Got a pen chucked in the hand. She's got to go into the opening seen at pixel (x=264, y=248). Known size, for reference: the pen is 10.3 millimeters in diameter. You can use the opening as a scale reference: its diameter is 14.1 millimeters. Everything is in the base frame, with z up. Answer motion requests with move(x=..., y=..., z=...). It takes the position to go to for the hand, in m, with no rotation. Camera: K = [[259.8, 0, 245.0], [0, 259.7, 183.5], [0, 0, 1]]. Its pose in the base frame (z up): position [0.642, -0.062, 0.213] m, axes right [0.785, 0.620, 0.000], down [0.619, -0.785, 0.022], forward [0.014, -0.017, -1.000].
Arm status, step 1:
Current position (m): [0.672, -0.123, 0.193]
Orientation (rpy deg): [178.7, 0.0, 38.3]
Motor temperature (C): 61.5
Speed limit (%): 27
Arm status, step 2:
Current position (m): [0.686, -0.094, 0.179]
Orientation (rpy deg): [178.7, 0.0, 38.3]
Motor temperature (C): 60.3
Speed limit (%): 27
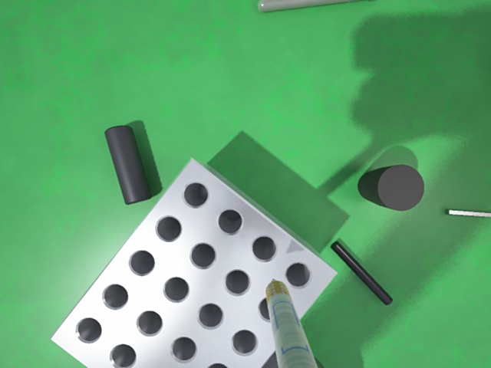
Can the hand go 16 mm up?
move(x=0.686, y=-0.094, z=0.195)
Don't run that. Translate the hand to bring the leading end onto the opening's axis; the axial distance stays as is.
move(x=0.677, y=-0.088, z=0.179)
